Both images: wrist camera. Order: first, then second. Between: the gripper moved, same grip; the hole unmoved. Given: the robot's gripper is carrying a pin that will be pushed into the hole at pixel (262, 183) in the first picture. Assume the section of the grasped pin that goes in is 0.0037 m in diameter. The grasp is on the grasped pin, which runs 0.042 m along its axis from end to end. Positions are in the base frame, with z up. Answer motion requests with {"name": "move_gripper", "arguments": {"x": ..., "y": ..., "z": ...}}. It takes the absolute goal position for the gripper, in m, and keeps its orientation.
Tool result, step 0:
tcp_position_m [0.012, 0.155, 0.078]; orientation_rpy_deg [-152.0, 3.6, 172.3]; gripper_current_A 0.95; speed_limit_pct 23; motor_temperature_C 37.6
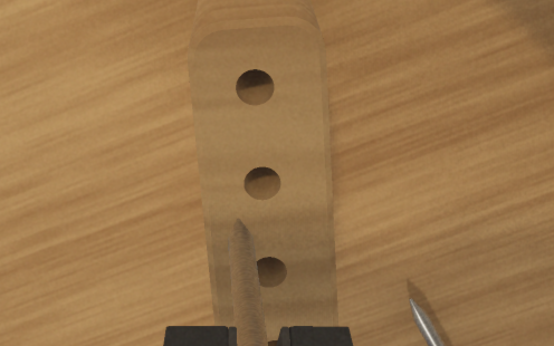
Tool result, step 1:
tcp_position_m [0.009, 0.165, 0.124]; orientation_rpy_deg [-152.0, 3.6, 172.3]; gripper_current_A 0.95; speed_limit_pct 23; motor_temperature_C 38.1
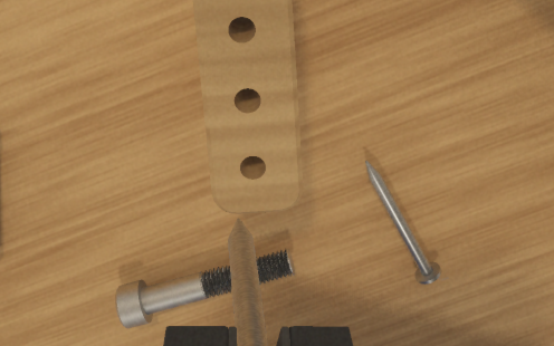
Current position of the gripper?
[0.009, 0.165, 0.124]
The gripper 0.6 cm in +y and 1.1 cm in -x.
{"name": "move_gripper", "arguments": {"x": -0.002, "y": 0.171, "z": 0.124}}
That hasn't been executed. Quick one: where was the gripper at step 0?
[0.012, 0.155, 0.078]
